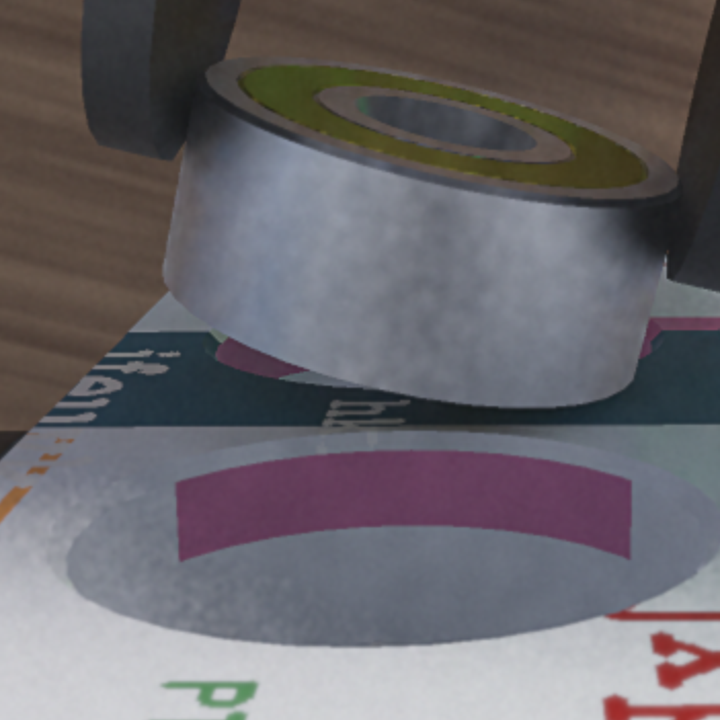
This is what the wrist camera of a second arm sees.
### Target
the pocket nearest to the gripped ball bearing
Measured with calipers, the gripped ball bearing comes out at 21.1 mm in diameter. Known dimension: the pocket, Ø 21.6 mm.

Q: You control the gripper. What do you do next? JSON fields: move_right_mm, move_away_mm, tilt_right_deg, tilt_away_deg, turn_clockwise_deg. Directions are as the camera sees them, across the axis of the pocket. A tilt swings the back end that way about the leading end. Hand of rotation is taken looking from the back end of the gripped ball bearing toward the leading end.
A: {"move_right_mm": 1.5, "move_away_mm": 9.8, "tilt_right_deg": -13, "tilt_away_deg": 6, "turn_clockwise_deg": 0}
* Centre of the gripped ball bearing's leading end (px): [403, 312]
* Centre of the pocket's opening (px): [435, 333]
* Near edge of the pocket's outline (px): [437, 386]
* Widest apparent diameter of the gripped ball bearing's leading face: 482 px
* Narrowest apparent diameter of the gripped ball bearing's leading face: 141 px
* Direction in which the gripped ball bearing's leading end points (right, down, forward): [-0.23, 0.93, 0.30]
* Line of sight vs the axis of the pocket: 78 degrees
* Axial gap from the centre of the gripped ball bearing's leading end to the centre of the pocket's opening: 0.0031 m
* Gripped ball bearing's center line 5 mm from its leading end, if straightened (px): [401, 199]
